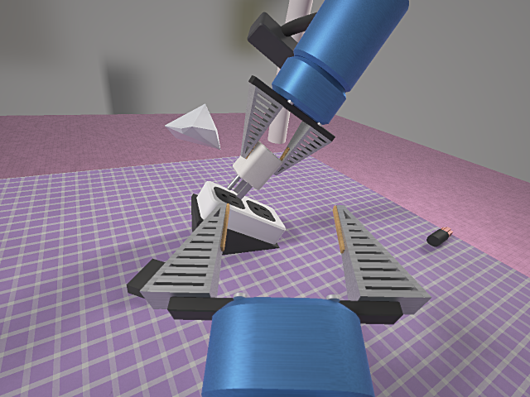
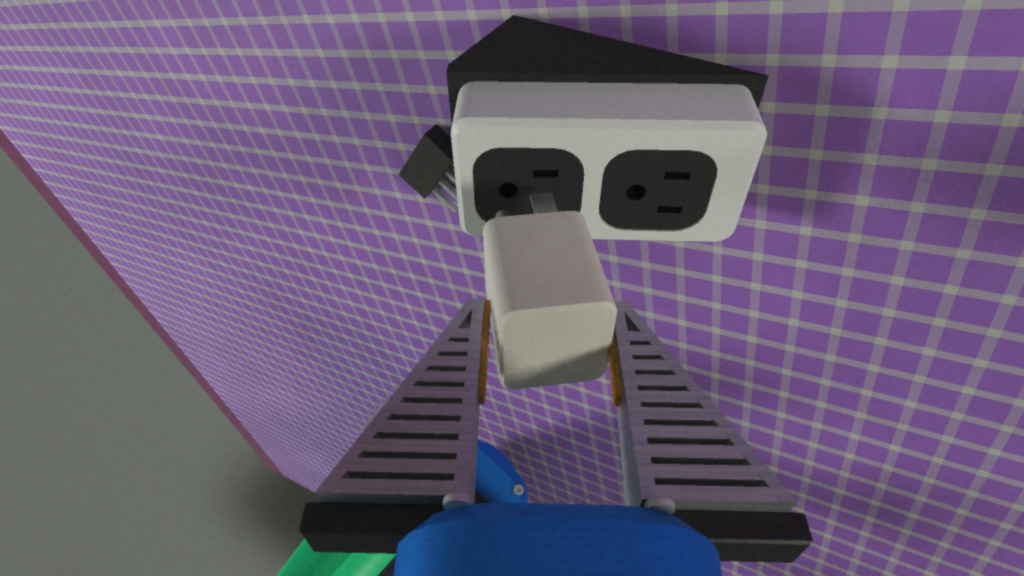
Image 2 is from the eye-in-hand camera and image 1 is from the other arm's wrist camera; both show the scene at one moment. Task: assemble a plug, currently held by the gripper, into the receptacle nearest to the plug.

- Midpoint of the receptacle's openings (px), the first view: (229, 197)
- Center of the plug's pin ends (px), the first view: (232, 192)
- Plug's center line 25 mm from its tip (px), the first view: (250, 172)
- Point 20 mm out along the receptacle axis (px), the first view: (240, 180)
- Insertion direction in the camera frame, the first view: [-0.53, 0.80, 0.27]
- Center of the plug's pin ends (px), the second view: (523, 213)
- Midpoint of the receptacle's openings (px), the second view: (527, 190)
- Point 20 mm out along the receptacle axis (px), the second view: (525, 235)
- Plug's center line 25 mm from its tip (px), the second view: (537, 270)
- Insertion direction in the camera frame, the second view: [0.05, -0.74, 0.68]
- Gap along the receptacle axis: 7.5 mm
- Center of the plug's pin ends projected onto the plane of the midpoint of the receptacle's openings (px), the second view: (523, 197)
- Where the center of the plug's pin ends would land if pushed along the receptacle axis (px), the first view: (229, 198)
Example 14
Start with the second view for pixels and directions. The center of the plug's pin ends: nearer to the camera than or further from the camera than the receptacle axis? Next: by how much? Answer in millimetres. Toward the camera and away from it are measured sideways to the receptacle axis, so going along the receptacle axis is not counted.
Further, 2.7 mm
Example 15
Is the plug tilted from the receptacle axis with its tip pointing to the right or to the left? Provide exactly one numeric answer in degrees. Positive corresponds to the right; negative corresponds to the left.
-11
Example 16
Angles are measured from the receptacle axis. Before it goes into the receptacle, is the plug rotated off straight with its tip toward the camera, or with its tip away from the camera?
It's rotated with its tip away from the camera.
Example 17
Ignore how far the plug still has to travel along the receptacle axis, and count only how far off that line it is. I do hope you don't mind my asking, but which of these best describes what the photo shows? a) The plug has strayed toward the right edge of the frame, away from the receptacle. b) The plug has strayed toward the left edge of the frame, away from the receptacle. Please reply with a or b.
b
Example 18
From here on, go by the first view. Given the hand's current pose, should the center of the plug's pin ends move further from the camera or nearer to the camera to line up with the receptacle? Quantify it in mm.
Further, 2.9 mm
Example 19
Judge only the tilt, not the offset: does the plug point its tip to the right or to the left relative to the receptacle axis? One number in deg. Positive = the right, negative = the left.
-9
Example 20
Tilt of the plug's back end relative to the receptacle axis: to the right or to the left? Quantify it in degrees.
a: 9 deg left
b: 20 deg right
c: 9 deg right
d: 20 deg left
c
